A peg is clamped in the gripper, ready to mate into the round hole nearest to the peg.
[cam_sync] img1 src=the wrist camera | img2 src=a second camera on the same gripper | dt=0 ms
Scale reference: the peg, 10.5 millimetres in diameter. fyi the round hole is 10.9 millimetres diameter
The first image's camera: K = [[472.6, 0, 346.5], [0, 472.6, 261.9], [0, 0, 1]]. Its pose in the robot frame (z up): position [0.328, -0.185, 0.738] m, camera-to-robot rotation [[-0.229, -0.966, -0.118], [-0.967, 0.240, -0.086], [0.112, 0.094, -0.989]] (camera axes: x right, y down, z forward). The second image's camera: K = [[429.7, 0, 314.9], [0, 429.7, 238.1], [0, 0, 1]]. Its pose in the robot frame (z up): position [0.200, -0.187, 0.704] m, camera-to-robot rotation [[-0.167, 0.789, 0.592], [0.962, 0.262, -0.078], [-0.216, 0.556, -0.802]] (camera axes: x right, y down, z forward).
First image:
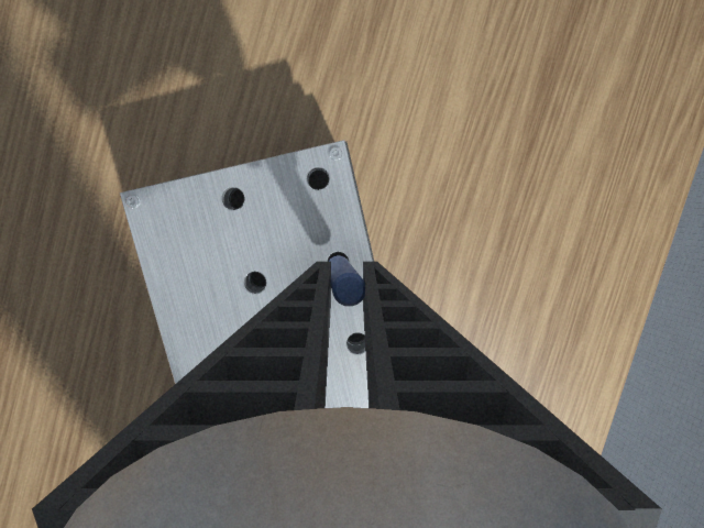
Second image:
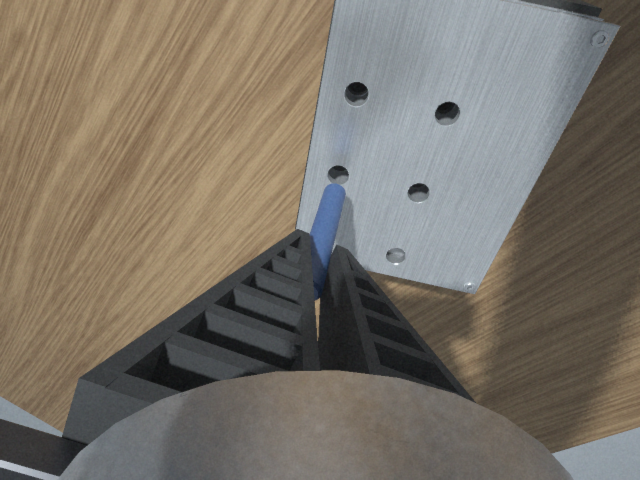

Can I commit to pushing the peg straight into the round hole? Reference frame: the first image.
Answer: Yes. It's lined up and straight, so push it straight in.
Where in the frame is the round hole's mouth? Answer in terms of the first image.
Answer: (338, 262)
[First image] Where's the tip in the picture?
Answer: (338, 267)
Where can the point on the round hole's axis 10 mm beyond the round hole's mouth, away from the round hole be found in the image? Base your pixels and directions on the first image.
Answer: (338, 265)
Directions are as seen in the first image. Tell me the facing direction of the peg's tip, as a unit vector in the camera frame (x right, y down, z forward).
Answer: [-0.07, -0.09, 0.99]
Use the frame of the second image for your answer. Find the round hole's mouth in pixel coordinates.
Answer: (338, 175)
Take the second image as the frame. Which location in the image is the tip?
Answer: (335, 192)
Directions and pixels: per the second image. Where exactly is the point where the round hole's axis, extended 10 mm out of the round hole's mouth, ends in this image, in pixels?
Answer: (336, 185)
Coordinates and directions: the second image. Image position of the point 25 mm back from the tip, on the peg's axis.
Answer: (326, 220)
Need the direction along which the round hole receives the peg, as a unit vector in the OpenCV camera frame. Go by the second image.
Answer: [0.14, -0.58, 0.81]
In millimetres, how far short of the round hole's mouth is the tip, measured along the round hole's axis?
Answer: 16.8 mm
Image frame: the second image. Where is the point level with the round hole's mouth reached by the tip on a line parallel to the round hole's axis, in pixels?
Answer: (338, 175)
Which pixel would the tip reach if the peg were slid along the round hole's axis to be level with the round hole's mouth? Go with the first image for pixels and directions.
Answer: (337, 262)
